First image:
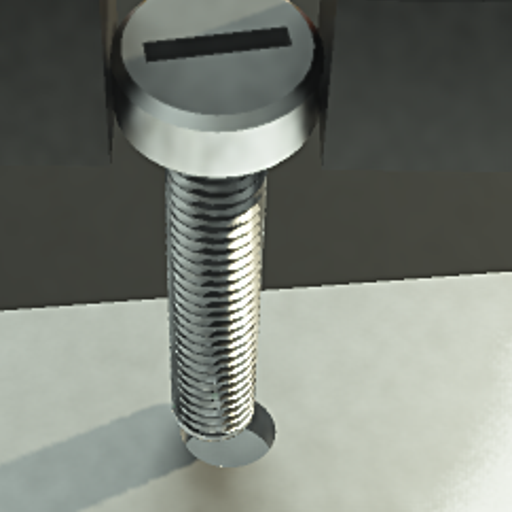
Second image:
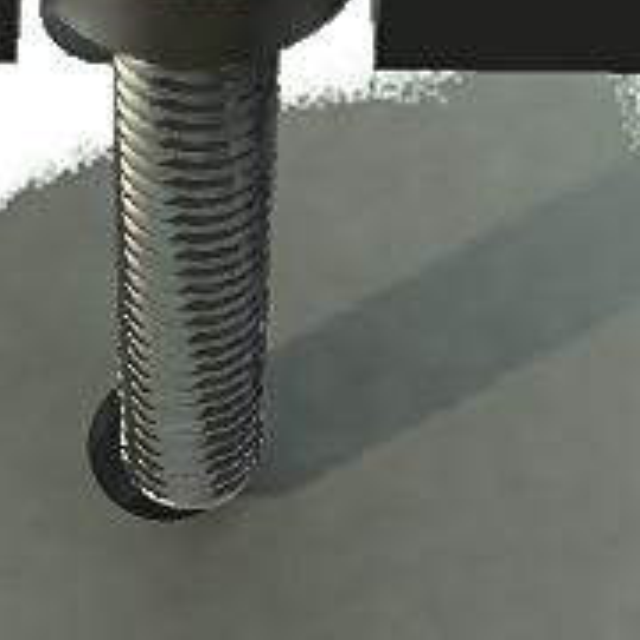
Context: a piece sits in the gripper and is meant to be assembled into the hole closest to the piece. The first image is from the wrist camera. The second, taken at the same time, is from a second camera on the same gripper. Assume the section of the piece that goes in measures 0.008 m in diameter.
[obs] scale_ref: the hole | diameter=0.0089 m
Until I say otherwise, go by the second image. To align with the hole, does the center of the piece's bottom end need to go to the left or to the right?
left
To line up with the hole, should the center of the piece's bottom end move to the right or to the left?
left
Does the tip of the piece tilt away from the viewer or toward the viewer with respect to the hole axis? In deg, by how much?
toward, 12°
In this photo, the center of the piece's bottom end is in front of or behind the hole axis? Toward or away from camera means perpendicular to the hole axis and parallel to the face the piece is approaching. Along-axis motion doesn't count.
in front
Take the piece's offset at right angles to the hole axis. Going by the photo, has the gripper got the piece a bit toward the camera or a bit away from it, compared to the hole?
A bit toward the camera, 1 mm.
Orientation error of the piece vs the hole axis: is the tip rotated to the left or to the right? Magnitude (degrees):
left, 1°
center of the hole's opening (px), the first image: (228, 429)
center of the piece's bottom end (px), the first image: (212, 405)
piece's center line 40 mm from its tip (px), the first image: (216, 114)
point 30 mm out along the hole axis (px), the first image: (238, 174)
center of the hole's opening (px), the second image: (165, 443)
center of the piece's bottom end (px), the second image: (190, 450)
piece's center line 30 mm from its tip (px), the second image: (195, 109)
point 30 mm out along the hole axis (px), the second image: (153, 220)
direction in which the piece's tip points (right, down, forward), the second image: [0.00, 0.73, 0.68]
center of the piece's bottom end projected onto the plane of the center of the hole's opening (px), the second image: (191, 462)
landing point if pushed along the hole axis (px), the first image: (212, 420)
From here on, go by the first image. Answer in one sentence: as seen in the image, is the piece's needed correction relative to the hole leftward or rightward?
Its needed correction is rightward.
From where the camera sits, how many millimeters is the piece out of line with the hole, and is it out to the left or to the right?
2 mm, to the left
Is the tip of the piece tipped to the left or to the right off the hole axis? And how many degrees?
0°
